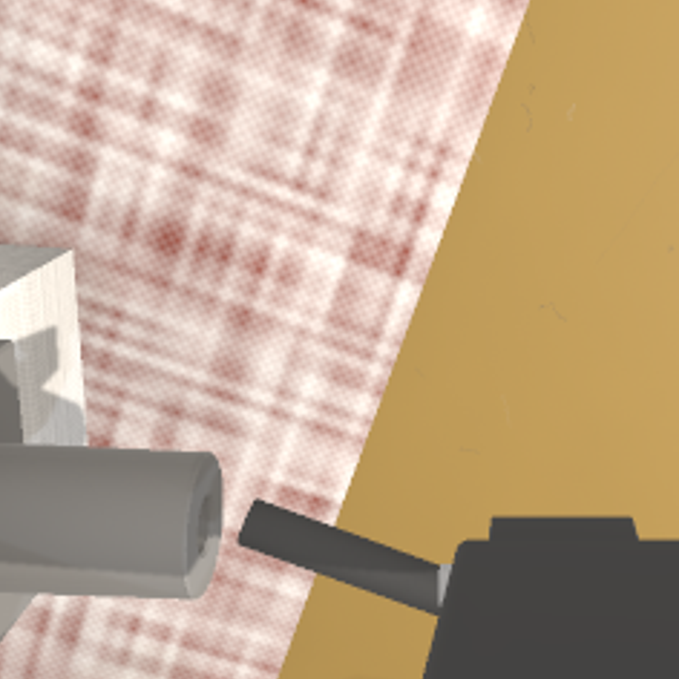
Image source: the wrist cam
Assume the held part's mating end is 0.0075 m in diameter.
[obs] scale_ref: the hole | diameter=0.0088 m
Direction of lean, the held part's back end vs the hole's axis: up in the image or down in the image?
Down
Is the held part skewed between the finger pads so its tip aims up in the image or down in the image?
Up
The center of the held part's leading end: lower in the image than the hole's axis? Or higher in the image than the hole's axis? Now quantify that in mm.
Higher, 0.8 mm
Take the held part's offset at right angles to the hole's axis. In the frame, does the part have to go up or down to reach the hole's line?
It has to go down in the frame.
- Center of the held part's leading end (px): (246, 521)
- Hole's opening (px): (206, 525)
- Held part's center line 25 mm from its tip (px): (398, 576)
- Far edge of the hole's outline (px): (213, 525)
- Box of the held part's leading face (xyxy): [236, 498, 256, 544]
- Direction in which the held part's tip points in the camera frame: [-0.93, -0.36, -0.10]
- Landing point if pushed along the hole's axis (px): (208, 519)
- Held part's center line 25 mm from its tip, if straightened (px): (409, 527)
